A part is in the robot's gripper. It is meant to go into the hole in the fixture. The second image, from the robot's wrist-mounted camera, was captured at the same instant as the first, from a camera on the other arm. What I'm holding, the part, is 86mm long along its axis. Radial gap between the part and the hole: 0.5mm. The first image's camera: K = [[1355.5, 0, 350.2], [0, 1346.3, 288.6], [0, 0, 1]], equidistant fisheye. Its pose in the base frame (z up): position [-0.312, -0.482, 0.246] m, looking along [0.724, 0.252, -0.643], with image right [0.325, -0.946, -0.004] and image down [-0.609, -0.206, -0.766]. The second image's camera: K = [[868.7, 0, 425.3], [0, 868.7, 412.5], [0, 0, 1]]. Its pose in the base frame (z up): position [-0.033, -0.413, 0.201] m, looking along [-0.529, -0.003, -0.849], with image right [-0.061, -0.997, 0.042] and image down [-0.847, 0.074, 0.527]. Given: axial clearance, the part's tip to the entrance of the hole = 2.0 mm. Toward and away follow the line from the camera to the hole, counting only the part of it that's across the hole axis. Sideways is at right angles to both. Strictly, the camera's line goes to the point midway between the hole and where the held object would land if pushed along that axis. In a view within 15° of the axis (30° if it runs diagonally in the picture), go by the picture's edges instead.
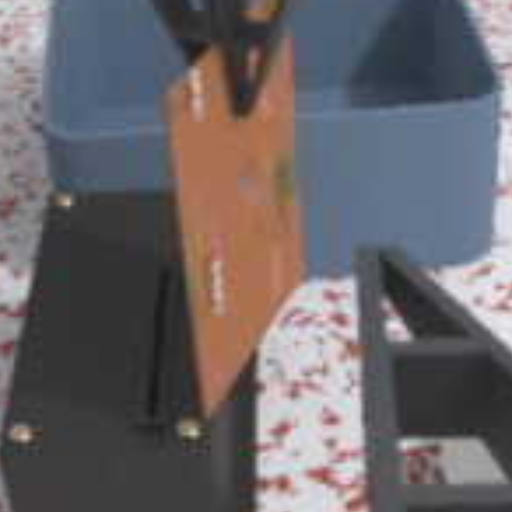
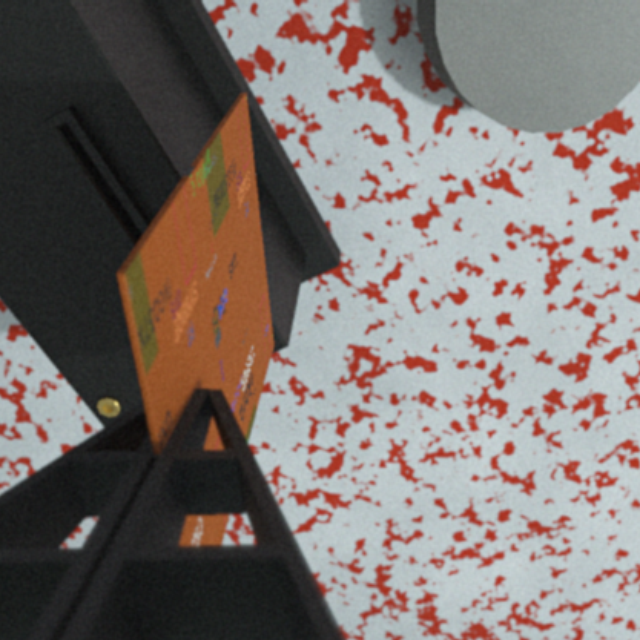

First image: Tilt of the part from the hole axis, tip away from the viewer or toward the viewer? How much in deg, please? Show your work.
Tip at (256, 344)
50 mm back along its center line: (240, 175)
If it were straight, that would be at (245, 175)
The difference has a component of 0.1 px away from the viewer
At about 2.63 px/mm, that's 0.1 / 2.63 = 0.0 mm
Its rear end leans asin(0.0 / 50) = 0° that way
Answer: 0°
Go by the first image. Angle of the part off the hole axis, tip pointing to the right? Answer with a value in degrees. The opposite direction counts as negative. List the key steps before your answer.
Tip at (256, 344)
50 mm back along its center line: (240, 175)
If it were straight, that would be at (245, 175)
The difference has a component of 4.5 px to the left
At about 4.61 px/mm, that's 4.5 / 4.61 = 1.0 mm
Its rear end leans asin(1.0 / 50) = 1° that way, so its tip points to the right
Answer: +1
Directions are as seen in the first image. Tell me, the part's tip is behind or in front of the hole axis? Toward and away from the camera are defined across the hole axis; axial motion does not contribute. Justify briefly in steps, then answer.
The first image: tip at (256, 344), hole at (158, 336)
The second image: tip at (259, 228), hole at (144, 248)
Let g be the gap along the axis, d the offset away from the first image's camera, and s the offset to the right in the first image
s ≈ 23.4 mm
In the first image it looks -5.0 mm out along the axis: 0.75 g + 0.66 d - 0.03 s = -5.0
In the second image it looks 16.6 mm across the axis (right is positive): -0.93 d + 0.36 s = 16.6
Solving: g = 2.0 mm, d = -8.8 mm
Answer: in front
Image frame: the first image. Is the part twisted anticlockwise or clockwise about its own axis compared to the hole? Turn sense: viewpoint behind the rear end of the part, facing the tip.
clockwise
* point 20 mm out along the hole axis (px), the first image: (150, 274)
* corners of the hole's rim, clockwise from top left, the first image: (161, 268), (168, 267), (156, 414), (148, 414)
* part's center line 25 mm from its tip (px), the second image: (240, 278)
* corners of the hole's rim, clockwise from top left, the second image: (59, 131), (67, 127), (218, 349), (211, 352)
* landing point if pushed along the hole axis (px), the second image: (260, 225)
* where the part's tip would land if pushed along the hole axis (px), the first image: (256, 350)
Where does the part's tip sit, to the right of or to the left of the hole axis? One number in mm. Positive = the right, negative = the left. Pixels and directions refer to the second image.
+18.6
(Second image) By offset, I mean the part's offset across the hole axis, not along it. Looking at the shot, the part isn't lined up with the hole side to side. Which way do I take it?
Left
